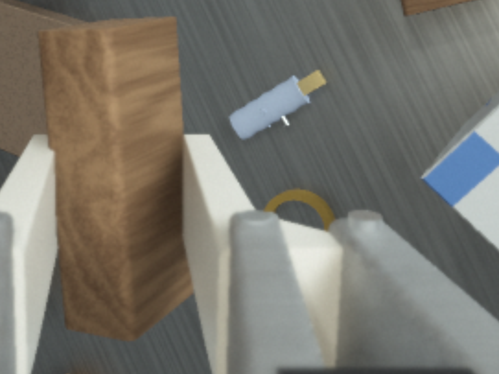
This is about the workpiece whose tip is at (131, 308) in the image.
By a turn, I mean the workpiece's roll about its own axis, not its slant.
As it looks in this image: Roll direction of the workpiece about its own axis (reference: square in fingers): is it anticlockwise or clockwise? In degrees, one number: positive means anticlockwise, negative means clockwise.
-31.5

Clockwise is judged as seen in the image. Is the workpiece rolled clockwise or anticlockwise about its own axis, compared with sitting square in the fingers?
clockwise

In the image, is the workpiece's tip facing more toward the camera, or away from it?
away

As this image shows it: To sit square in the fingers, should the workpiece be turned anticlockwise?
yes
